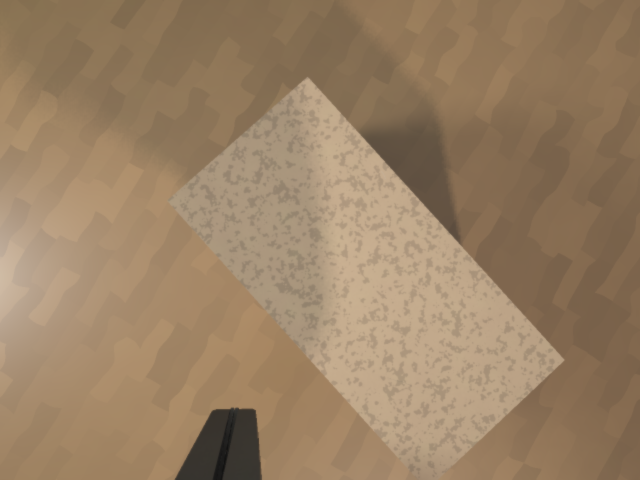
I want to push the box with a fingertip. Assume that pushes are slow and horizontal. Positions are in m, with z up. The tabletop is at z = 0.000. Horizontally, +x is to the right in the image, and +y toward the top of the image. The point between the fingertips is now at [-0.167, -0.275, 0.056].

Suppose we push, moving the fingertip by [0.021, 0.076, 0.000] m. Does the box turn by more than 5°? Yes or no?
Yes

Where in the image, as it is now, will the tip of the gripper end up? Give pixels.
[304, 174]

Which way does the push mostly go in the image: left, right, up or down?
up

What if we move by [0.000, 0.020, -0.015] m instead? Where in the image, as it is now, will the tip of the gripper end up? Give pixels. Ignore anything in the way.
[244, 340]
